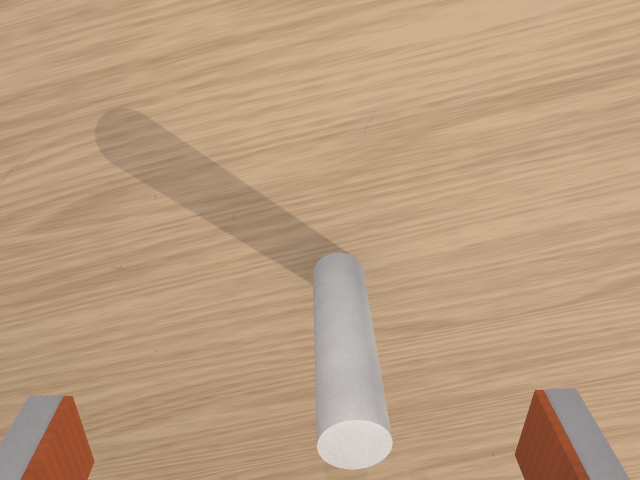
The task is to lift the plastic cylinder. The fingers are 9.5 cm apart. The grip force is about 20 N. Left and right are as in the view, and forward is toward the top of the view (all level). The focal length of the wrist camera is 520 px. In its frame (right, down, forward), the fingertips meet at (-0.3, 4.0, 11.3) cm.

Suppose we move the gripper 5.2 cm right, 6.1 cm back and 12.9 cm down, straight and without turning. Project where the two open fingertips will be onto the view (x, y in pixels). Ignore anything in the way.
(316, 291) and (509, 290)

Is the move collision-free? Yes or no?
No
